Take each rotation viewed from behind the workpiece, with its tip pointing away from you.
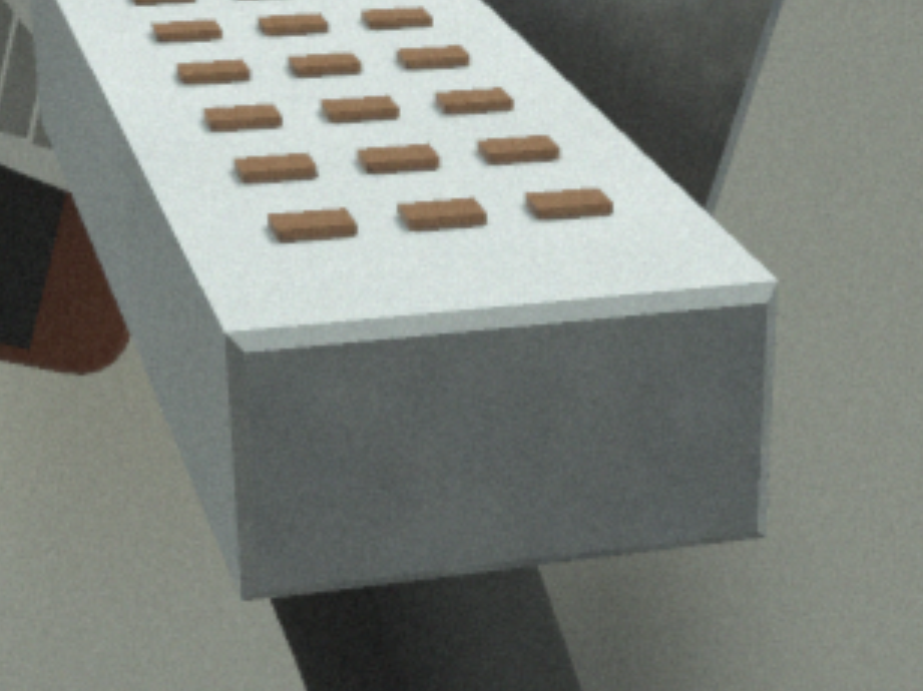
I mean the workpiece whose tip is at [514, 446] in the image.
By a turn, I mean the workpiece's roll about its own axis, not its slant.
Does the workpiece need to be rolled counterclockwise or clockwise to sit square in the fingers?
counterclockwise
